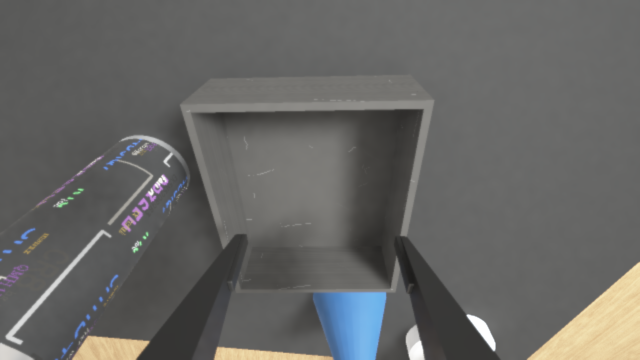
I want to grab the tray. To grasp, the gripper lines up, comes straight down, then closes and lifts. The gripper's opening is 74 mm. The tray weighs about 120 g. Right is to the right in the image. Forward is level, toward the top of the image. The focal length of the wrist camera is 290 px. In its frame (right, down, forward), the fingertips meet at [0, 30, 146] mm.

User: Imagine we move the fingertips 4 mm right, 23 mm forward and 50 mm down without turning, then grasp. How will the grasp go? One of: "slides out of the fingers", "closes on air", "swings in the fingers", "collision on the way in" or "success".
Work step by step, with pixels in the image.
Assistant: Open fingertips: [267, 150] and [390, 151]
Their height above the table: 20 mm
Way in: a finger hits the tray at [413, 166].
Answer: collision on the way in

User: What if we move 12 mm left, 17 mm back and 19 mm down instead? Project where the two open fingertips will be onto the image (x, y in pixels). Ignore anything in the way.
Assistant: [238, 235] and [364, 237]

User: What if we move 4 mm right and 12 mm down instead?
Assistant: [259, 222] and [396, 223]

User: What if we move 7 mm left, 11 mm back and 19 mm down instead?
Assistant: [245, 227] and [372, 229]

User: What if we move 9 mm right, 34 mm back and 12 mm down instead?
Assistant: [275, 263] and [397, 265]

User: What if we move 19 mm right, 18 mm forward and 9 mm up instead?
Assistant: [280, 223] and [447, 225]

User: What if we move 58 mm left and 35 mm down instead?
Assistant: [164, 195] and [286, 196]

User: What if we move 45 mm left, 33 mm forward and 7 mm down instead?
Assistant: [143, 175] and [304, 177]
